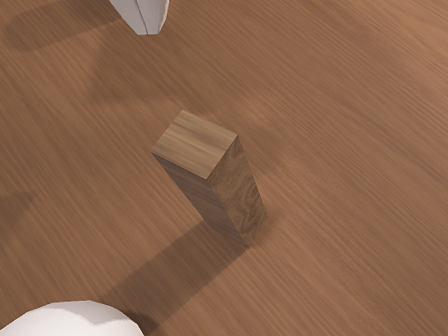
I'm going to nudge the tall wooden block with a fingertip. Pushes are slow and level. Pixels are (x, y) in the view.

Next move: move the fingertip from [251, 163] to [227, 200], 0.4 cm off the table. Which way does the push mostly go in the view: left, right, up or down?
down

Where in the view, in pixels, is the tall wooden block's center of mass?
[221, 191]

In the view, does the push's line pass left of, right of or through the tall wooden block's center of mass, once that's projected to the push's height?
Left of it

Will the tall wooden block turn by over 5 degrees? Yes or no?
Yes
